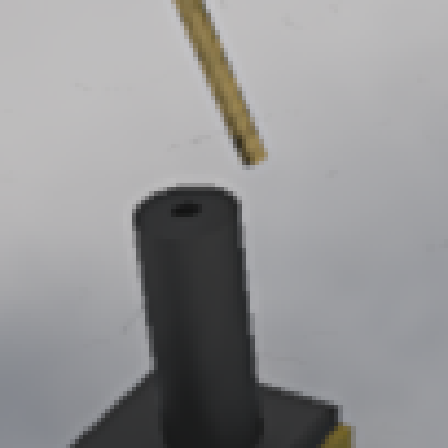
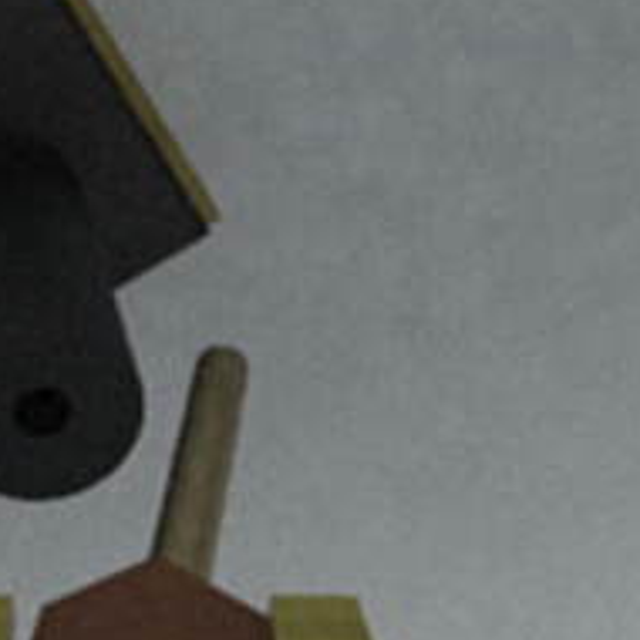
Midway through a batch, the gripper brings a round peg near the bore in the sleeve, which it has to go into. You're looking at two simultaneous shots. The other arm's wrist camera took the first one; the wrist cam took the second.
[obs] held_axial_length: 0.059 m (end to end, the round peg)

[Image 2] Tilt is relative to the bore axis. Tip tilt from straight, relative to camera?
6° away from the camera.
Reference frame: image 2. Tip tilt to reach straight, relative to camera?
6° toward the camera.
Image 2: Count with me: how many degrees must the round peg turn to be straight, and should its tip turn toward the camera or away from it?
6 degrees, toward the camera.
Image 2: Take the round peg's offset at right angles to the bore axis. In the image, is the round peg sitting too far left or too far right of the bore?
Right
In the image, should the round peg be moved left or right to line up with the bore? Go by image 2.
Left
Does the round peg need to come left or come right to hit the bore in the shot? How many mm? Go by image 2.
Left, 15 mm
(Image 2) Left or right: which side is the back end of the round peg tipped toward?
Left
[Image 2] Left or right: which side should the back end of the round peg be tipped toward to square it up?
Right
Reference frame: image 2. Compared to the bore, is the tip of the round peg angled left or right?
Right.
